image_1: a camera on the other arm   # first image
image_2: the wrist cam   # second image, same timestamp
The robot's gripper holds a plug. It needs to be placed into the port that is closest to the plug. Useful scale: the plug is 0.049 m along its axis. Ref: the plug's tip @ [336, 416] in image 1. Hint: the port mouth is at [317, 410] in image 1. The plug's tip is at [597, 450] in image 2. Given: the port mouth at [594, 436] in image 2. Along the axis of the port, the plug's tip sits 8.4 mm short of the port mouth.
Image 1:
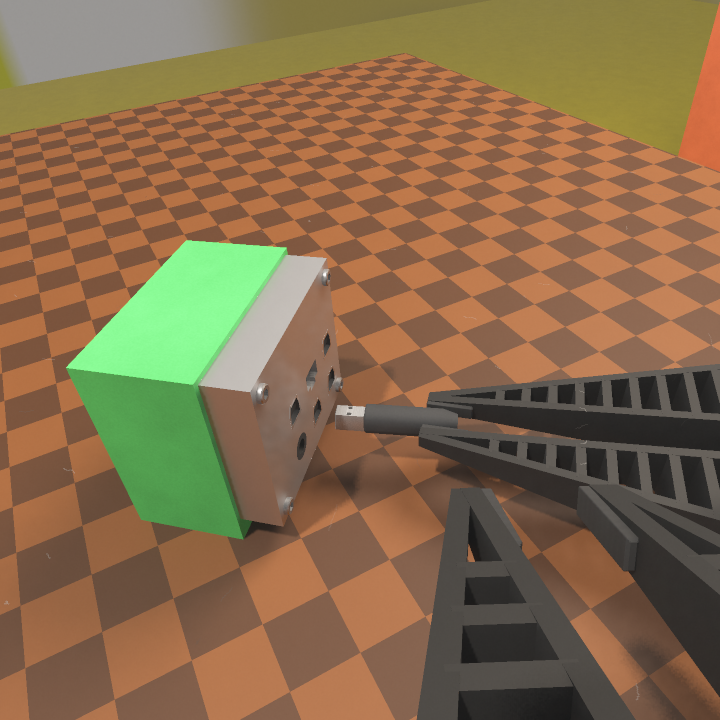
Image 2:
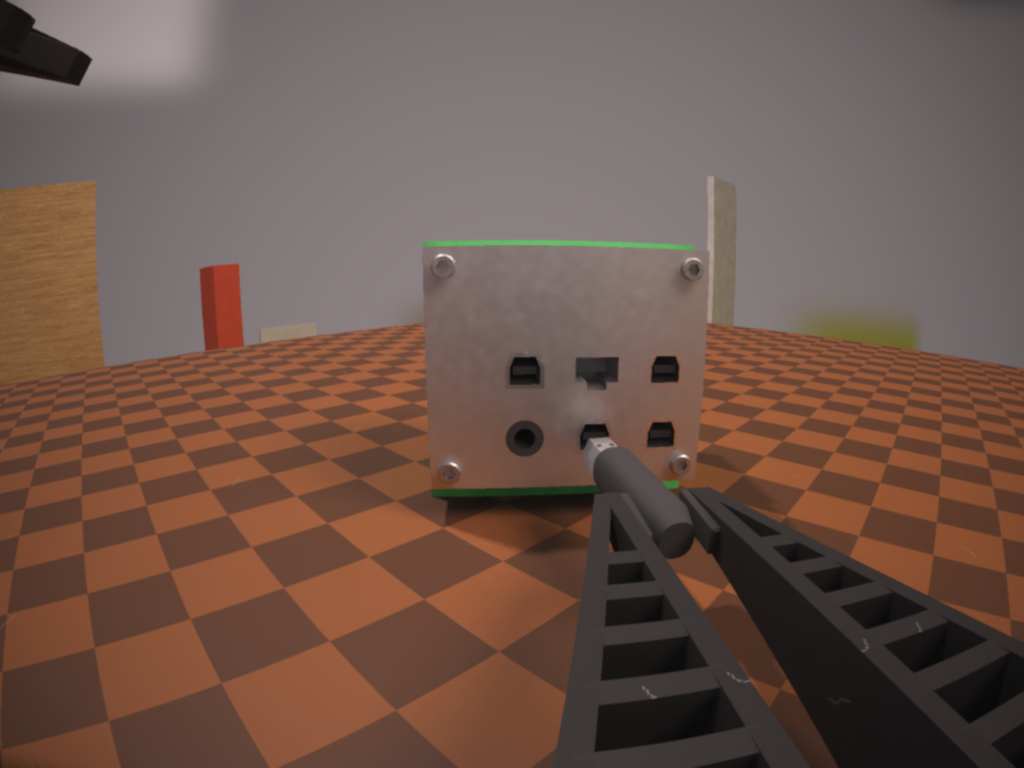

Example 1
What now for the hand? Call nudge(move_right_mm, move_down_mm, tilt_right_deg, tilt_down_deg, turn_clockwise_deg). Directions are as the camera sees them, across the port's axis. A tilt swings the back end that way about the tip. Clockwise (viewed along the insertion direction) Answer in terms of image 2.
nudge(0.8, -1.0, -7, -1, 0)
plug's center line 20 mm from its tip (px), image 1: [385, 419]
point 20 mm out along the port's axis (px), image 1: [364, 416]
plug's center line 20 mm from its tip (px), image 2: [624, 480]
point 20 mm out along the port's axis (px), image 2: [610, 462]
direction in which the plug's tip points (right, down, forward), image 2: [-0.16, -0.24, 0.96]
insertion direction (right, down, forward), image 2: [-0.05, -0.22, 0.97]
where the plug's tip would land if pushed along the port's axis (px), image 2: [591, 440]
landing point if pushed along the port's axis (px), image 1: [317, 413]
